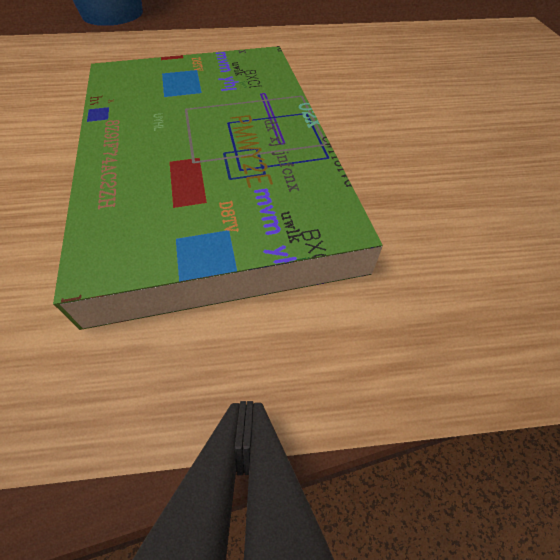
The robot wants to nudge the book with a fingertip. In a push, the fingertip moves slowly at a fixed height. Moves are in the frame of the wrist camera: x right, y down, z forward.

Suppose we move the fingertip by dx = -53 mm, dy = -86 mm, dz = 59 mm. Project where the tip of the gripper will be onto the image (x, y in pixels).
(158, 210)

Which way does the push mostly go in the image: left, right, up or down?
up

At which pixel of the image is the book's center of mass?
(206, 150)

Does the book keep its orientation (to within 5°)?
No.

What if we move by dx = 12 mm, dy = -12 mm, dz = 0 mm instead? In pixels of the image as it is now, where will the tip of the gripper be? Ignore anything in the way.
(279, 379)
